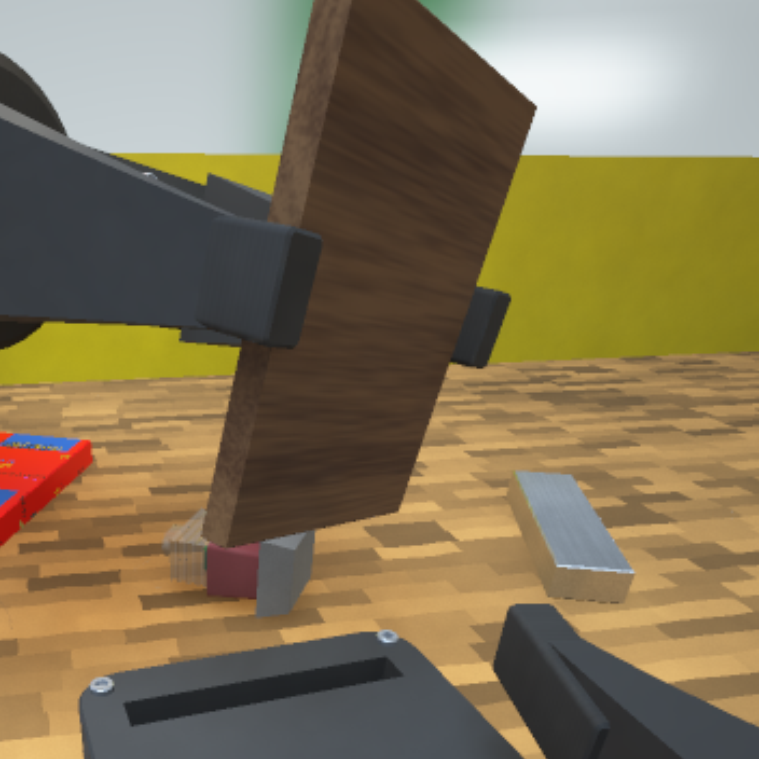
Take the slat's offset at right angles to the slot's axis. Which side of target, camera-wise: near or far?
Far.

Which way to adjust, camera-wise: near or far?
Near.

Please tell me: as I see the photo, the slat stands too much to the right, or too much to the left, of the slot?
Too much to the right

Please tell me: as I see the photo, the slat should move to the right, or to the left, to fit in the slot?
To the left

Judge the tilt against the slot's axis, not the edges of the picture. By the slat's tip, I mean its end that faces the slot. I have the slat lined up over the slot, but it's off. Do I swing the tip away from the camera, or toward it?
Away from the camera.

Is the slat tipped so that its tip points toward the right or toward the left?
Its tip points toward the left.

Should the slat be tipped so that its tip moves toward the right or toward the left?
Its tip should move toward the right.
